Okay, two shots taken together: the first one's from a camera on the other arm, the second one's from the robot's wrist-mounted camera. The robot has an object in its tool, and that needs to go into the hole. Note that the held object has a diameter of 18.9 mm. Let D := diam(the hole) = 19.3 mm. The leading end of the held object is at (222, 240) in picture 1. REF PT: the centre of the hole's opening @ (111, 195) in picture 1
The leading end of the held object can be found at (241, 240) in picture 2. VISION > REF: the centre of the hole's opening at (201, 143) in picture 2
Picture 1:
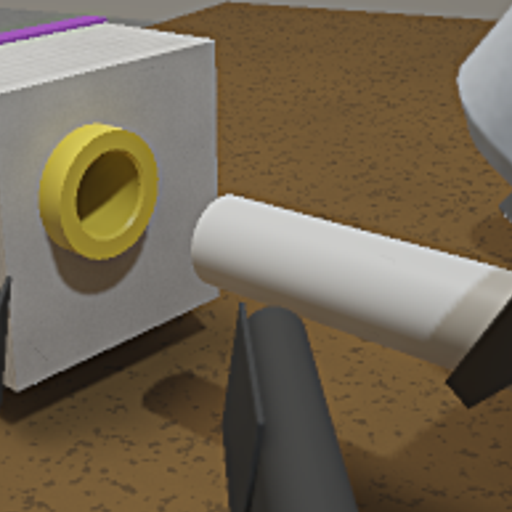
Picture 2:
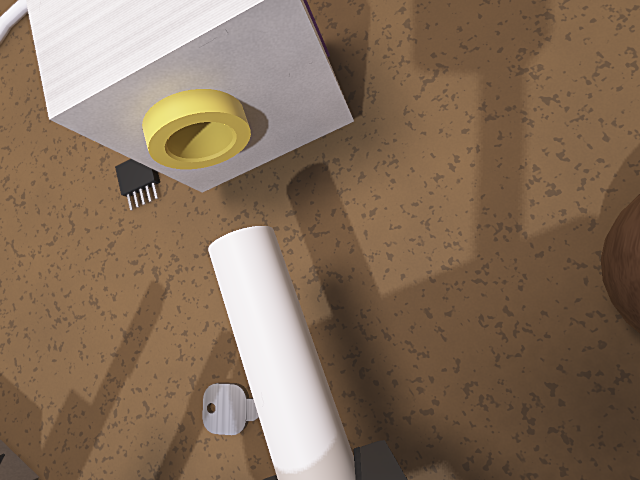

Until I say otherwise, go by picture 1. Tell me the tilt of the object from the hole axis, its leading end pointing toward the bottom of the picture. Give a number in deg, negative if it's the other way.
1
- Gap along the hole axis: 31.6 mm
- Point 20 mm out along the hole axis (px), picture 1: (175, 215)
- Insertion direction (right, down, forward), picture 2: [-0.33, -0.91, 0.25]
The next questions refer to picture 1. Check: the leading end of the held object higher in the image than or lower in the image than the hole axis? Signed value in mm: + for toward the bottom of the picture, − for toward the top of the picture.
1.7
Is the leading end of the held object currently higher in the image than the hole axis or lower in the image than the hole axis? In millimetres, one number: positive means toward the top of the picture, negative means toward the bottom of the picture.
-1.7
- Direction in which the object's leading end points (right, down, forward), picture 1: [-0.69, -0.21, 0.69]
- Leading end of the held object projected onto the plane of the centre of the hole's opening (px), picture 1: (117, 205)
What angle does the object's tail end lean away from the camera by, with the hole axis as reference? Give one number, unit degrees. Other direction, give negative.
1
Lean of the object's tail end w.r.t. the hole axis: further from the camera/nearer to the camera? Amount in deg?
Further, 1°
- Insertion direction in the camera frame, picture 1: [-0.68, -0.22, 0.70]
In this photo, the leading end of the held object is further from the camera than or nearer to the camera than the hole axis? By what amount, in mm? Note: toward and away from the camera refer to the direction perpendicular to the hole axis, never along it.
Further, 3.0 mm
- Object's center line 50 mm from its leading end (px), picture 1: (443, 309)
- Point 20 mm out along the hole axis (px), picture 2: (219, 203)
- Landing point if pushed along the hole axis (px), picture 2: (212, 144)
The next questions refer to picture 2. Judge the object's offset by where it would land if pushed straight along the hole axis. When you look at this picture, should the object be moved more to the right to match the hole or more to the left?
left
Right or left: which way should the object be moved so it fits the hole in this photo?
left
